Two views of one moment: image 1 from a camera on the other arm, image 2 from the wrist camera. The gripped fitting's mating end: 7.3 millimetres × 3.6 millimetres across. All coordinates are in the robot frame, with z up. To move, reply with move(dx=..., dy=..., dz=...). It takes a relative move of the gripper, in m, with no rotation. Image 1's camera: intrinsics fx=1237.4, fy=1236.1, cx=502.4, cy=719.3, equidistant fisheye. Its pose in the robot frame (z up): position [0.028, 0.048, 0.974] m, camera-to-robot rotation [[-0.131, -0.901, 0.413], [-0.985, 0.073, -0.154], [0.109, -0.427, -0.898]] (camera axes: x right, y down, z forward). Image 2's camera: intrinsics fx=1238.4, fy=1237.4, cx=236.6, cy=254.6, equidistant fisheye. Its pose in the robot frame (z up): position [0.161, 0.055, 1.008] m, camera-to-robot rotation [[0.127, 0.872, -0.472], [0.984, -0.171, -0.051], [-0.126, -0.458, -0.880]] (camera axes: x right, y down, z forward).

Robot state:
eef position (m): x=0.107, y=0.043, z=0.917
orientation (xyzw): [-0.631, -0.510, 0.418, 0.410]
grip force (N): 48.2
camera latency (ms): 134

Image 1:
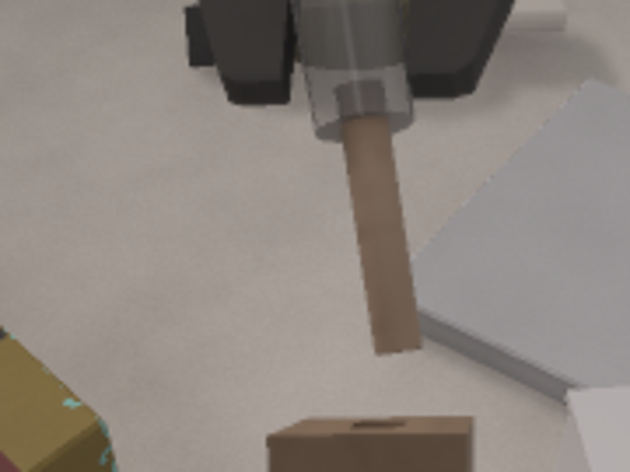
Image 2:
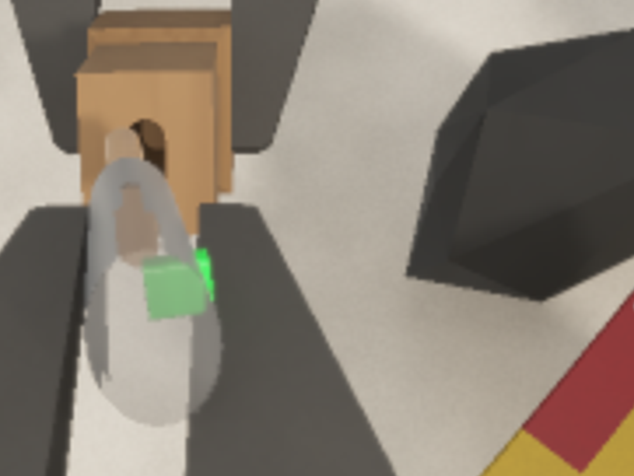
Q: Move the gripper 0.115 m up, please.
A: move(dx=0.000, dy=0.000, dz=0.115)
